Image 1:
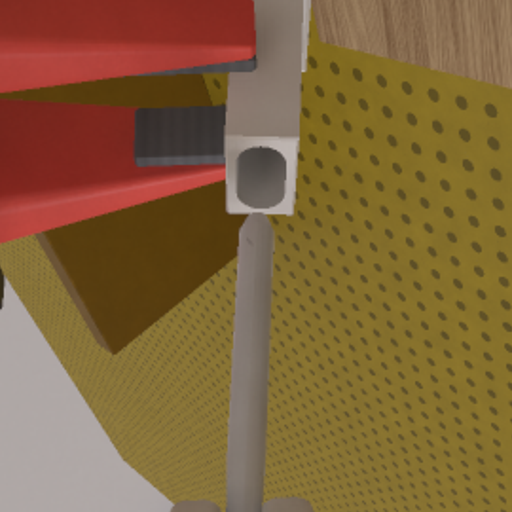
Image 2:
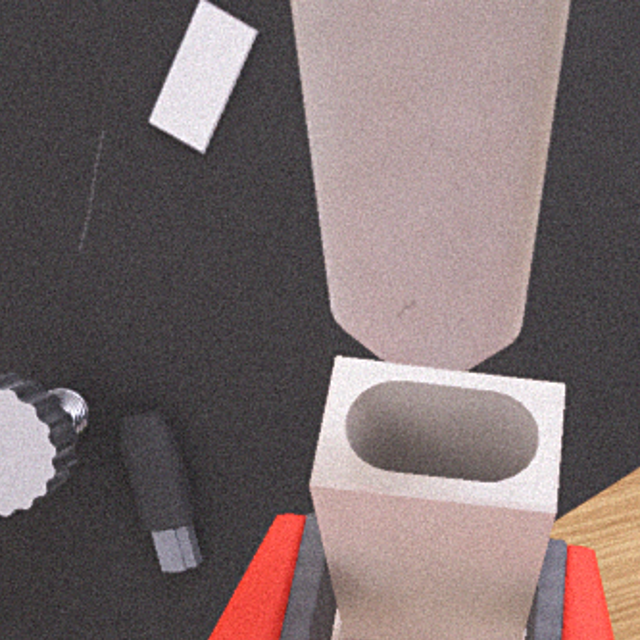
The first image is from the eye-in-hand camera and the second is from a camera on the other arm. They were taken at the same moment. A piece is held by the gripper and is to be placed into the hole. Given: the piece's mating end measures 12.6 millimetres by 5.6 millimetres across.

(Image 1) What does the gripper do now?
Move the piece 0.12 cm to the far side. Then guide it straight in.
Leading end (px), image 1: (257, 226)
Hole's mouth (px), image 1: (260, 179)
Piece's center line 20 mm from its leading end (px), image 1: (252, 330)
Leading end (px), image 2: (427, 347)
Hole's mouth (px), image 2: (443, 430)
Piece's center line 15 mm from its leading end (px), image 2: (428, 186)
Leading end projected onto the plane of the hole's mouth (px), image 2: (427, 429)
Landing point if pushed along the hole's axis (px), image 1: (260, 174)
